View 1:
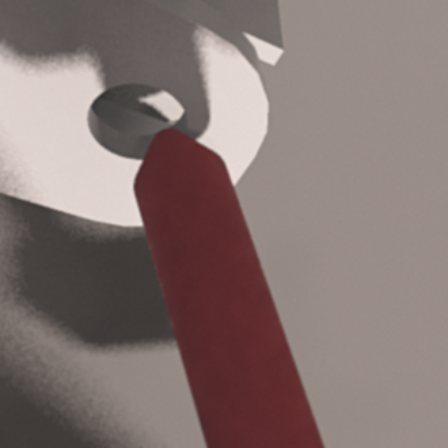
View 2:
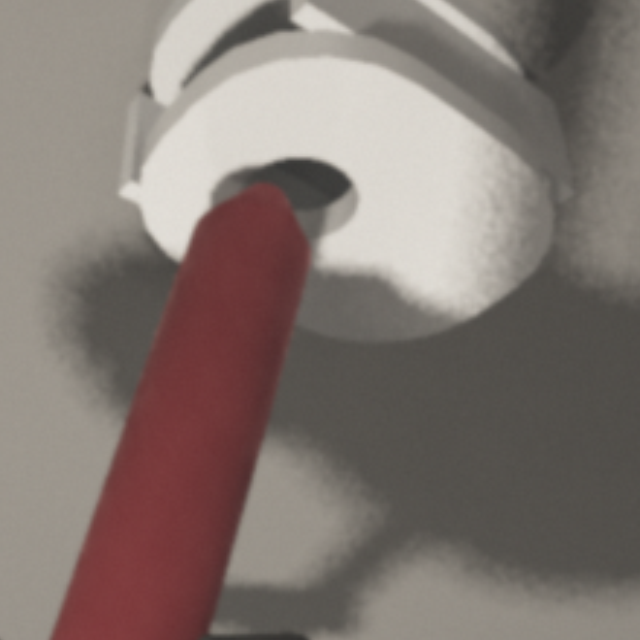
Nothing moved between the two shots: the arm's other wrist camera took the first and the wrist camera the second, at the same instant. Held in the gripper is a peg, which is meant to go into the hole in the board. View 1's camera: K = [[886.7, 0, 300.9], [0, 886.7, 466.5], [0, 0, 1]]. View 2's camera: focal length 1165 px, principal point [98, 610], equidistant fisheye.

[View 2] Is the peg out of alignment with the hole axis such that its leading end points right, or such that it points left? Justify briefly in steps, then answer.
Leading end at [266, 197]
50 mm back along its center line: [161, 536]
If it were straight, that would be at [260, 552]
The difference has a component of 98.8 px left
At about 9.87 px/mm, that's 98.8 / 9.87 = 10.0 mm
Its rear end leans asin(10.0 / 50) = 12° that way, so its leading end points right
=> right

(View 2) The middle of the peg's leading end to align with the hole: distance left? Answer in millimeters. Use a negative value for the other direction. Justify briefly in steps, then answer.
Leading end at [266, 197], hole at [299, 199]
Gap along the axis ≈ 2.0 mm
Pushed straight in, it lands at [266, 186]
Its miss has a component of 32.4 px left
Scale that way ≈ 7.93 px/mm
Offset = 32.4 / 7.93 = 4.1 mm
=> -4.1

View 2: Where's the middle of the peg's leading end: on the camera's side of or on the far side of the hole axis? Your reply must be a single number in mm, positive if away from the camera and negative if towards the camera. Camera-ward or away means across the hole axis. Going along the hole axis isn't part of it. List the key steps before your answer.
View 2: leading end at [266, 197], hole at [299, 199]
View 1: leading end at [167, 140], hole at [137, 123]
Let g be the gap along the axis, d the offset away from view 2's camera, and s the offset to the right in view 2
s ≈ -4.1 mm
In view 2 it looks -0.3 mm out along the axis: 0.71 g + 0.71 d + 0.01 s = -0.3
In view 1 it looks 2.2 mm out along the axis: 0.69 g - 0.69 d + 0.2 s = 2.2
Solving: g = 2.0 mm, d = -2.4 mm
=> -2.4
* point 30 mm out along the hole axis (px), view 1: [140, 282]
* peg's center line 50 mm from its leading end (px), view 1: [253, 410]
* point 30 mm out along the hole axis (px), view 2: [301, 389]
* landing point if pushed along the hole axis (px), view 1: [167, 130]
